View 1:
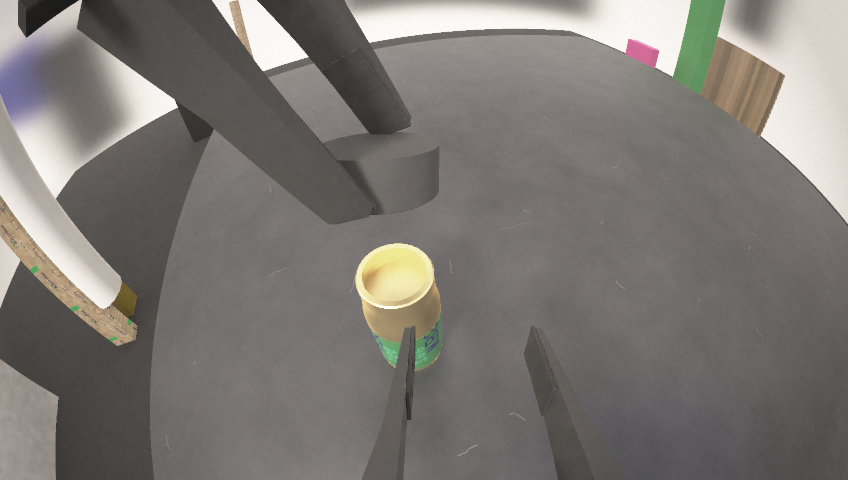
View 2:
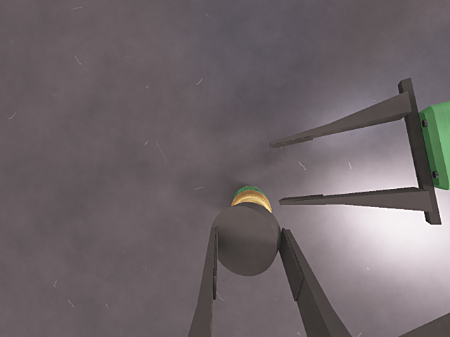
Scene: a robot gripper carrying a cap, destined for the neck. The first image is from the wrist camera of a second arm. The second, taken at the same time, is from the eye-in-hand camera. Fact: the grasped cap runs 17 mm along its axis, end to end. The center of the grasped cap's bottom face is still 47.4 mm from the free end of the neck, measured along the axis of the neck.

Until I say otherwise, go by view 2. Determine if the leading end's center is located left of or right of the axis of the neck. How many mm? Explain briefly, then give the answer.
Leading end at [249, 232], neck at [251, 216]
Gap along the axis ≈ 47.4 mm
Pushed straight on, it lands at [248, 216]
Its miss has a component of 3.3 px left
Scale that way ≈ 1.09 px/mm
Offset = 3.3 / 1.09 = 3.0 mm
Answer: left, 3.0 mm
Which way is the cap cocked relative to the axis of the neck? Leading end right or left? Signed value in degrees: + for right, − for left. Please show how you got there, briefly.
Leading end at [249, 232]
10 mm back along its center line: [244, 237]
If it were straight, that would be at [249, 237]
The difference has a component of 4.9 px left
At about 1.55 px/mm, that's 4.9 / 1.55 = 3.2 mm
Its back end leans asin(3.2 / 10) = 19° that way, so its leading end points right
Answer: 19
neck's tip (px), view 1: [393, 272]
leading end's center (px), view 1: [379, 189]
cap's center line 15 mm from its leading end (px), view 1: [376, 149]
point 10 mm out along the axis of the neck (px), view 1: [390, 259]
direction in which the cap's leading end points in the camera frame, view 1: [-0.01, 0.86, 0.52]
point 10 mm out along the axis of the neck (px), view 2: [252, 219]
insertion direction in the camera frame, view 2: [0.11, -0.02, 0.99]
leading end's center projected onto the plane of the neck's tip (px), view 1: [395, 267]
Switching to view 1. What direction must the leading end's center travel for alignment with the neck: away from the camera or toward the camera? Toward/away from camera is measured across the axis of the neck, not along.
toward
